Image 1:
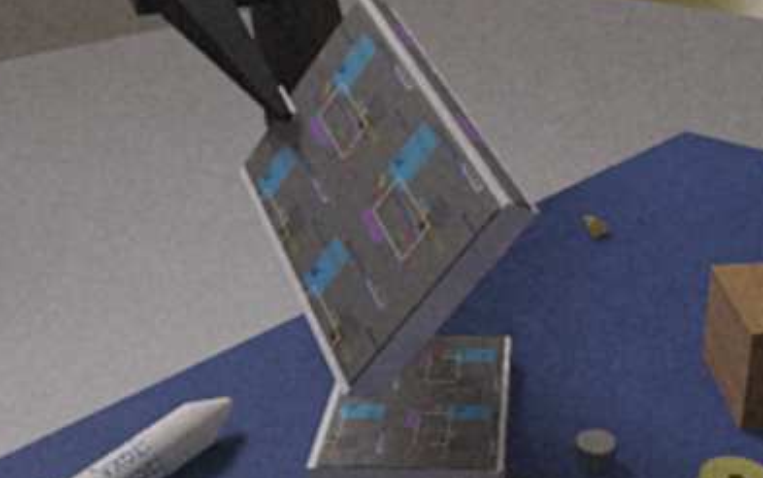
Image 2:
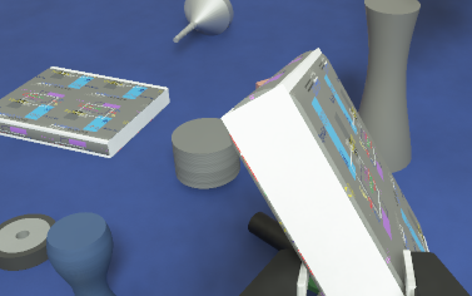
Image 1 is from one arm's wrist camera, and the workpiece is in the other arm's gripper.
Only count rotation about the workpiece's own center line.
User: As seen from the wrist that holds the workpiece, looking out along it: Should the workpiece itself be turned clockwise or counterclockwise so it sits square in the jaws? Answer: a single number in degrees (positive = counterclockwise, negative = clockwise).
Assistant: -30.0
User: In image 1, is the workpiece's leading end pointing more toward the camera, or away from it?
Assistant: Toward
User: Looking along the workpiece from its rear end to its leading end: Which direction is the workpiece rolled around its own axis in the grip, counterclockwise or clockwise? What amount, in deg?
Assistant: Counterclockwise, 30.0°
